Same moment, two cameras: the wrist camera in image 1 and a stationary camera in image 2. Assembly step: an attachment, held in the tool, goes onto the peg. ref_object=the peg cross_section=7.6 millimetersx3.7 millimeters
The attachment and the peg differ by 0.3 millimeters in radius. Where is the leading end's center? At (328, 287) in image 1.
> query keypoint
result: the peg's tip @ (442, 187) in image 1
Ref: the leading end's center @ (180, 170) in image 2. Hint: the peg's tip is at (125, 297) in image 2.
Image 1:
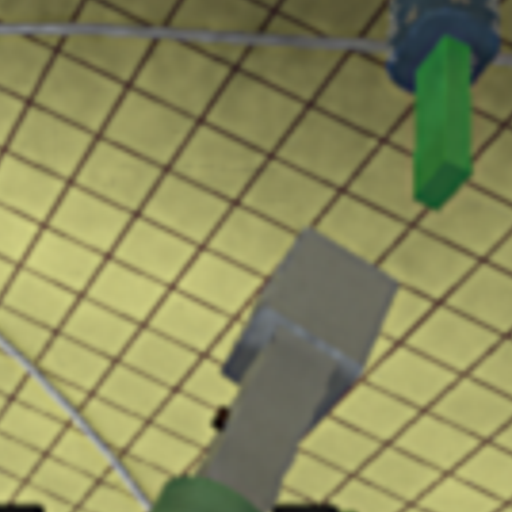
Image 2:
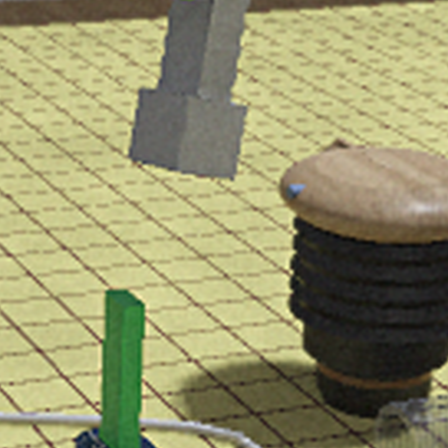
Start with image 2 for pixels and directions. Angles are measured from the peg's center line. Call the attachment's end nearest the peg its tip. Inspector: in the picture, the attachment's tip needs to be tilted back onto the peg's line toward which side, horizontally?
Right
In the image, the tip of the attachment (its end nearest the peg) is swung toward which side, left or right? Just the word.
left
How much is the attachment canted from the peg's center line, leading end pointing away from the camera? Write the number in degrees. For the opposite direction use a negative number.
-14
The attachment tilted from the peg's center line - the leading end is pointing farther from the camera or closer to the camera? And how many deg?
Closer, 14°
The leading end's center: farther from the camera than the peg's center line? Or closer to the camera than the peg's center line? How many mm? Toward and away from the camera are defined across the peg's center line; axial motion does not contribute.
Farther, 9.0 mm
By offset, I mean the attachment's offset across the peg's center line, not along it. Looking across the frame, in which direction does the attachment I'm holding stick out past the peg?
To the right.
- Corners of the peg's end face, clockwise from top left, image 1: (445, 160), (474, 174), (438, 213), (411, 199)
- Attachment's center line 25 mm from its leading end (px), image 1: (235, 481)
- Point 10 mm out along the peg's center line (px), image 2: (127, 235)
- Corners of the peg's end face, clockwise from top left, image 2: (104, 290), (126, 288), (146, 304), (123, 307)
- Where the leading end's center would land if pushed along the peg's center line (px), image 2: (175, 279)
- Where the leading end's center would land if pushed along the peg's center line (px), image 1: (339, 173)
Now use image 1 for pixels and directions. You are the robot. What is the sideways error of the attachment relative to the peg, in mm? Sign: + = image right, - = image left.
-11.8 mm
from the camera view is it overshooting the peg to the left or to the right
to the left
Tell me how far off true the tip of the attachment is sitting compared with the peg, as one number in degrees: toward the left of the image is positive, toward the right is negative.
-15°
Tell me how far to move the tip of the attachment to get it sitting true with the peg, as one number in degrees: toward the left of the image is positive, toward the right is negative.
15°
